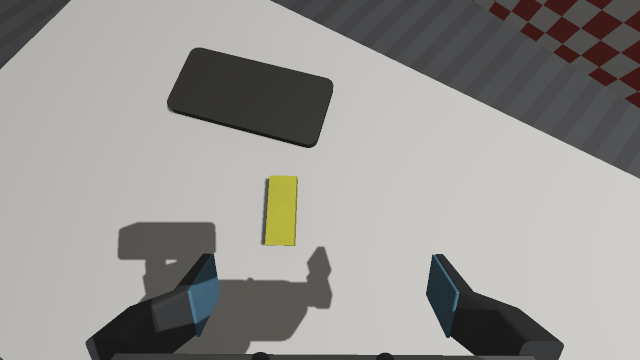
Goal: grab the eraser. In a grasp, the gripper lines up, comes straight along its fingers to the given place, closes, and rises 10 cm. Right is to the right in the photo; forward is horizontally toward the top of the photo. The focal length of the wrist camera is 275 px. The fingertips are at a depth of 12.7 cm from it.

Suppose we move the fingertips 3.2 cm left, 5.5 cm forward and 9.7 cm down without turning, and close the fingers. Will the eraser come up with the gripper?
Yes.

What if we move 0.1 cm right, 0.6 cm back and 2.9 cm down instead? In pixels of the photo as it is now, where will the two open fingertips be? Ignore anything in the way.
(237, 282) and (412, 283)

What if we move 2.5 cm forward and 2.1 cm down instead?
(235, 224) and (410, 225)

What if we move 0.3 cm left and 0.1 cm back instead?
(211, 275) and (423, 276)

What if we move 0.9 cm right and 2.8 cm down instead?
(251, 270) and (426, 271)

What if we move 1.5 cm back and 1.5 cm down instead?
(225, 304) and (420, 304)

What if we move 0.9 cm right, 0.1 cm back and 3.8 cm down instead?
(255, 270) and (419, 270)

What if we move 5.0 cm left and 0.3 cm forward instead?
(111, 266) and (319, 267)

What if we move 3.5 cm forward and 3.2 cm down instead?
(242, 209) and (402, 209)
